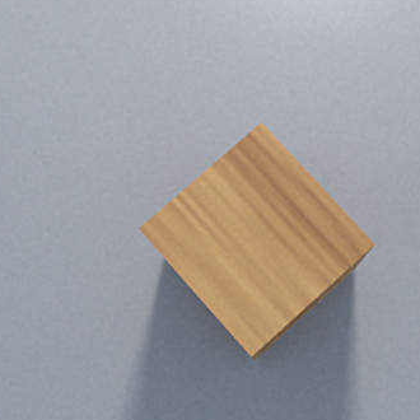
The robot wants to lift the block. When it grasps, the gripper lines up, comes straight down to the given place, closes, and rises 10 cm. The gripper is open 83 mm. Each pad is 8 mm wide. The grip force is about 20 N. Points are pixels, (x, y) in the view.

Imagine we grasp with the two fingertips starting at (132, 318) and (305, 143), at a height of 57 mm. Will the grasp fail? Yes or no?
No
